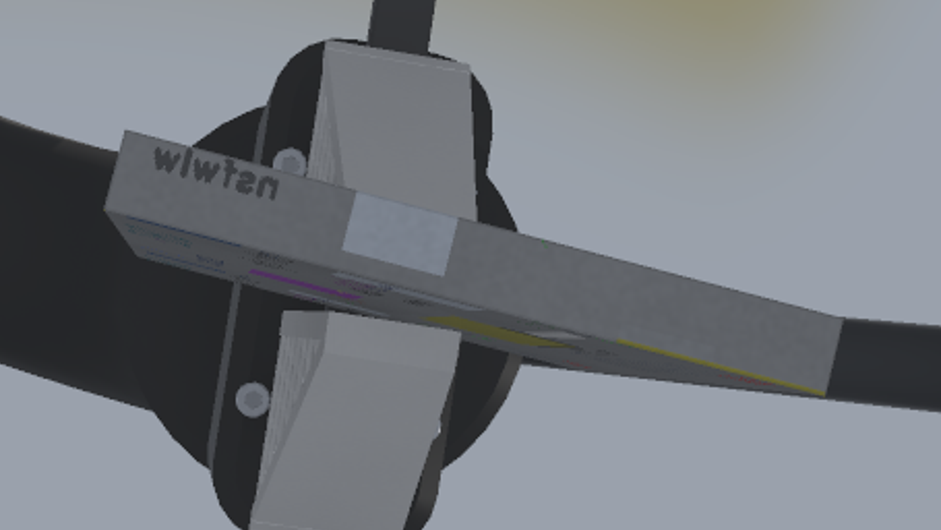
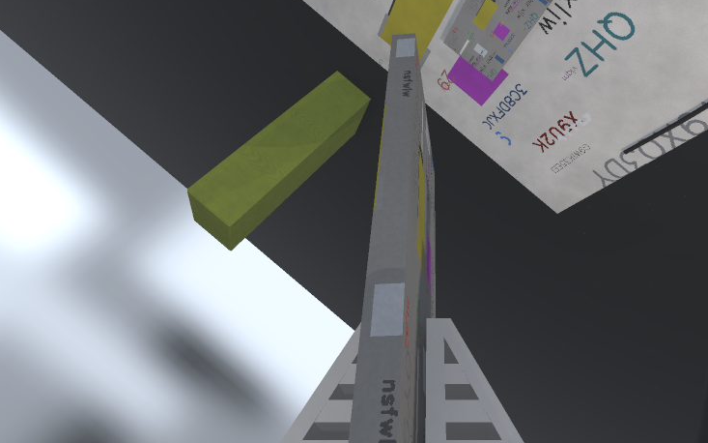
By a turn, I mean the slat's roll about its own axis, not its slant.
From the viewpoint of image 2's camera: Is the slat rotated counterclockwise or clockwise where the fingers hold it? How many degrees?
5 degrees counterclockwise
